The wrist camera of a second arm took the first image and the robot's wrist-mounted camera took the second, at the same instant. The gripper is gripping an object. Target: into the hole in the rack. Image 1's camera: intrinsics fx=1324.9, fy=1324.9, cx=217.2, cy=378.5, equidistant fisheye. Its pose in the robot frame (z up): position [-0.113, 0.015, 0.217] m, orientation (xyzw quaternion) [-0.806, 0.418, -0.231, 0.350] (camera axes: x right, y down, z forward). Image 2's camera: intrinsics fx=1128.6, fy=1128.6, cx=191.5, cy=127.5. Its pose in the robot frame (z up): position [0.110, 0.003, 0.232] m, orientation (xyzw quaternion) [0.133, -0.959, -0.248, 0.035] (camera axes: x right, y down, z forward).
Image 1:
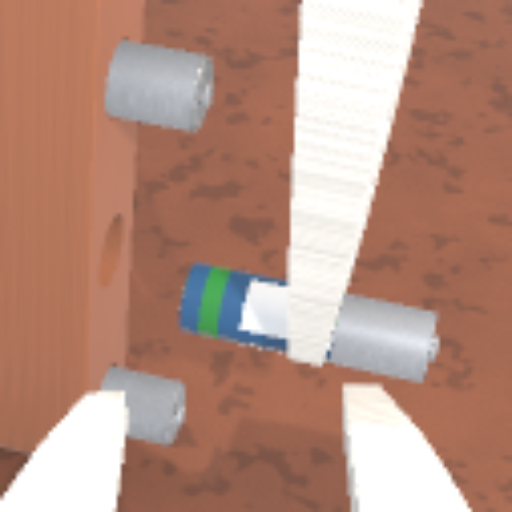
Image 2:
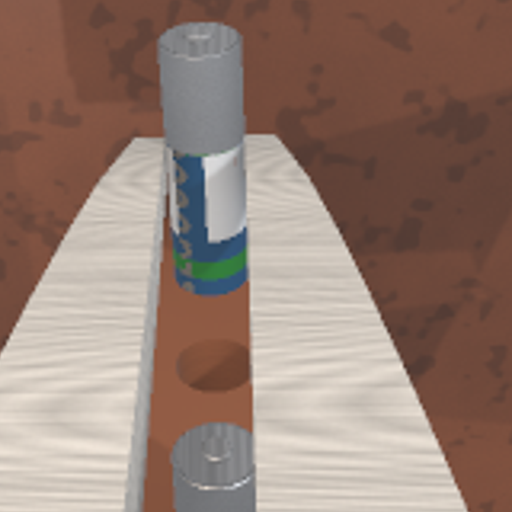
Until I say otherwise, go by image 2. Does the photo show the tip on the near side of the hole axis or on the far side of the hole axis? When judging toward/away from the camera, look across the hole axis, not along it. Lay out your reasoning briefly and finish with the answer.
Image 2: tip at (211,274), hole at (215,364)
Image 1: tip at (187,296), hole at (111,251)
Let g be the gap along the axis, d the offset away from image 2's camera, and s the offset to the right in image 2
s ≈ 0.1 mm
In image 2 it looks 17.0 mm out along the axis: 0.76 g + 0.66 d = 17.0
In image 1 it looks 5.6 mm across the axis (down is positive): 0.8 d + 0.6 s = 5.6
Solving: g = 16.4 mm, d = 6.9 mm
Answer: far side
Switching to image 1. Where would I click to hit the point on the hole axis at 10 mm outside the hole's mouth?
(158,261)
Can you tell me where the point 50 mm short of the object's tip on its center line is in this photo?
(430,348)
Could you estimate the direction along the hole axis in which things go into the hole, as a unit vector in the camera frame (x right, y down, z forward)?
[-0.96, -0.22, 0.14]
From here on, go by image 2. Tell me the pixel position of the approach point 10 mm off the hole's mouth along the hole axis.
(213,324)
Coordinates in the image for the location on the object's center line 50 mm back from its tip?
(199,38)
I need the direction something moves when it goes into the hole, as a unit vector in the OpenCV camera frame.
[0.04, 0.87, 0.49]
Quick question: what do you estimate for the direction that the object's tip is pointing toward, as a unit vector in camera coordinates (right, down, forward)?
[0.05, 0.87, 0.49]
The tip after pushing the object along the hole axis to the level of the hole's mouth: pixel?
(214,341)
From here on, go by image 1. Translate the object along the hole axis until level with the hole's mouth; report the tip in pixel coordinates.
(110,279)
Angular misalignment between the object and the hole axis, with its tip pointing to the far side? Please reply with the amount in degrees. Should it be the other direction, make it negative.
0
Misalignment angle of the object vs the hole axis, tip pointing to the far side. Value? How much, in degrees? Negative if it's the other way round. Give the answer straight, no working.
0
